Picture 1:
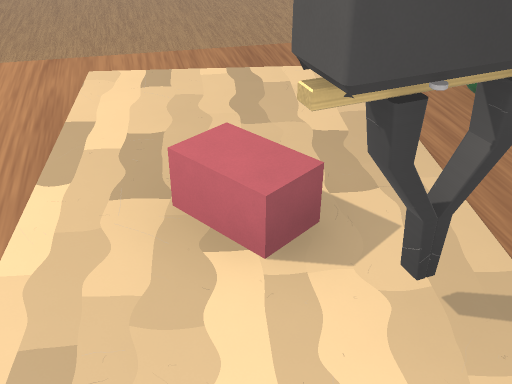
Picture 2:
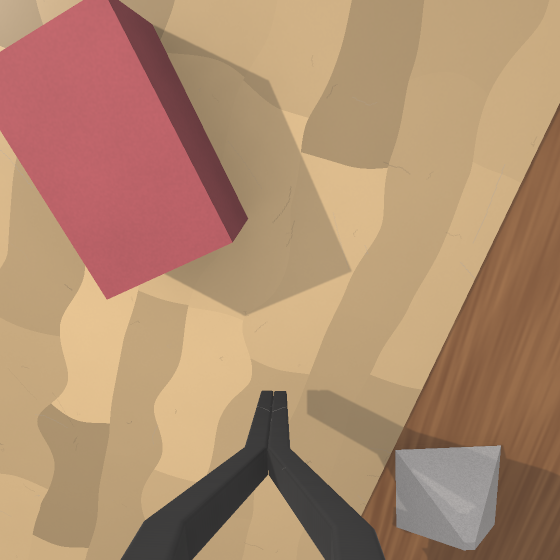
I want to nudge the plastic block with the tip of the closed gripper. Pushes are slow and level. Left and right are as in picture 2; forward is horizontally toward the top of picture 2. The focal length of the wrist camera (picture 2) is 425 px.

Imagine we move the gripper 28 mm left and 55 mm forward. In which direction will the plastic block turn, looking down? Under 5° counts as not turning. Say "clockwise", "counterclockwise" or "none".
none

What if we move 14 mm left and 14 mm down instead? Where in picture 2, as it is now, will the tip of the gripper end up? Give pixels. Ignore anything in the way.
(239, 379)
